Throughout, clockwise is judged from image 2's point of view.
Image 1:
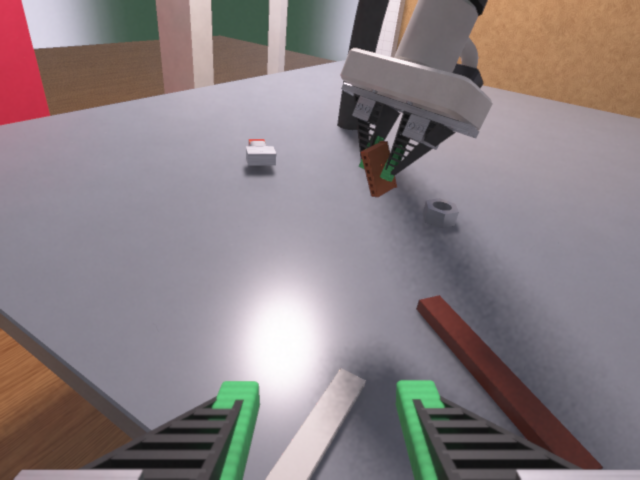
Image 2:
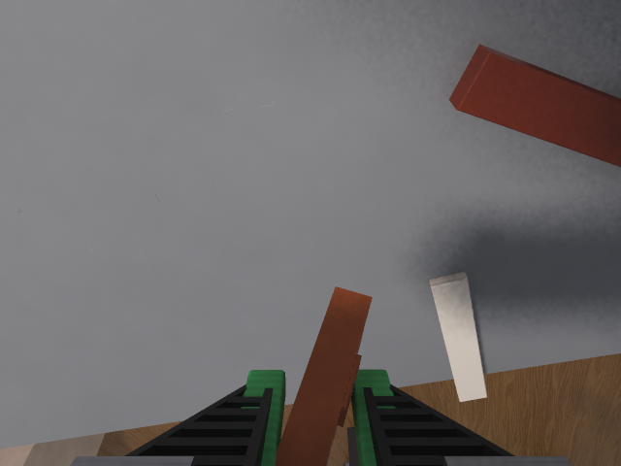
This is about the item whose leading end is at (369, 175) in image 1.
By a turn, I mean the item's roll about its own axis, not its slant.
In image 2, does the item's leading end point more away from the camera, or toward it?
away
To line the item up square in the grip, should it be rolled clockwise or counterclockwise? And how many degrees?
counterclockwise, 19°
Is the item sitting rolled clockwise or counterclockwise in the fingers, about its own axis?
clockwise
